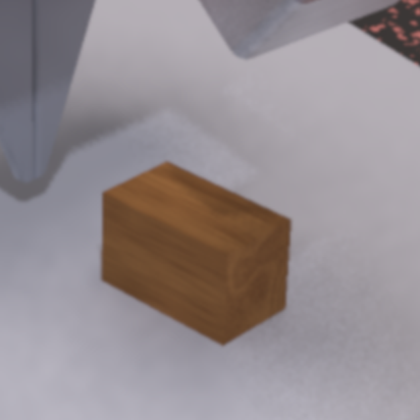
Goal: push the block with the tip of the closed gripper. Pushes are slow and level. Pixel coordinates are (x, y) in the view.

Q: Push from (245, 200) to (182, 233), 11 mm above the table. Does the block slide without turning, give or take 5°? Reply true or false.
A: false
